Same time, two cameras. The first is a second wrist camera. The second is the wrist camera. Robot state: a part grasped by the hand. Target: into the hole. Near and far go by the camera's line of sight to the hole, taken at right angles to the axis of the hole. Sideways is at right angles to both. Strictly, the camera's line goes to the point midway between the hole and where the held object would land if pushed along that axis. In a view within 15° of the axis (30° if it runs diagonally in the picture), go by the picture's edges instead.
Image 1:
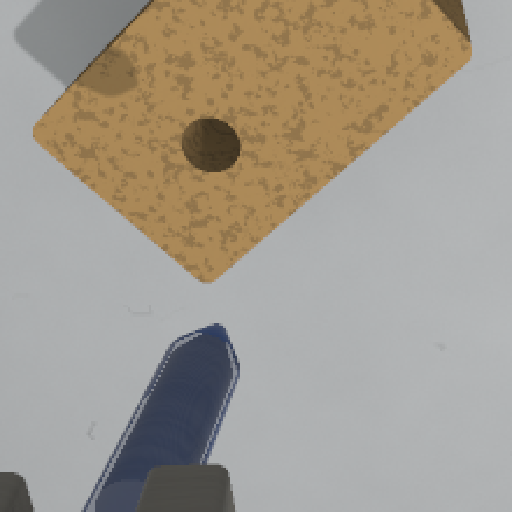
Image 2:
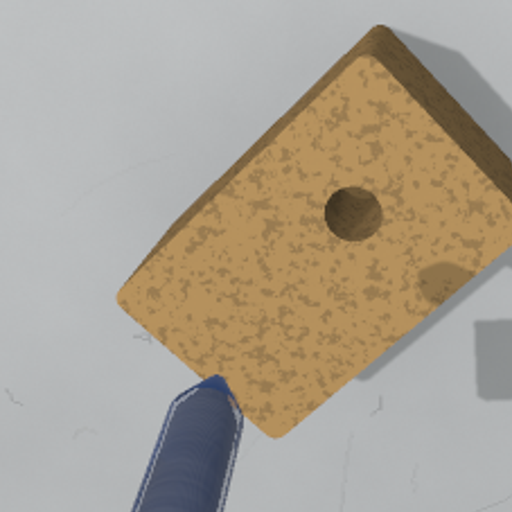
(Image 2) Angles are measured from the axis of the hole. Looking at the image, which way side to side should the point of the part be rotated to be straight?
Right

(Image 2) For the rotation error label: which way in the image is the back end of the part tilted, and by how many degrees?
Right, 4°

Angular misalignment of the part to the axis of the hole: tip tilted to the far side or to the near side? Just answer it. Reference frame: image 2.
near side

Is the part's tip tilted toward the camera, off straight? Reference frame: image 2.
Yes.

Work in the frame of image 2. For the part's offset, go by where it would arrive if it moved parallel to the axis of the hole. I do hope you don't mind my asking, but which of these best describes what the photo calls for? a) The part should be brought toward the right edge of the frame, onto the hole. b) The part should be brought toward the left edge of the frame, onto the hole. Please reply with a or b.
a

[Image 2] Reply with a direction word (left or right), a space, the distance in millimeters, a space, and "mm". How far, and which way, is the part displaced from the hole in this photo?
left 11 mm

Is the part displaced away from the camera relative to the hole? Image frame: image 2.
Yes

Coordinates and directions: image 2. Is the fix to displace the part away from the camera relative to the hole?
No
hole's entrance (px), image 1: [210, 145]
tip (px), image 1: [217, 331]
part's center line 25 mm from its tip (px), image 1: [163, 451]
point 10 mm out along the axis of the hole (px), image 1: [201, 167]
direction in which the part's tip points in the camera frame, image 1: [0.08, -0.39, 0.92]
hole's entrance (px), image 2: [353, 214]
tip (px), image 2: [216, 382]
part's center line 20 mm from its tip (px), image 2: [187, 479]
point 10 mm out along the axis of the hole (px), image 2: [348, 232]
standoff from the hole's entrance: 64 mm
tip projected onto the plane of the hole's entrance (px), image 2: [290, 221]
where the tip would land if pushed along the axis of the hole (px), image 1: [275, 138]
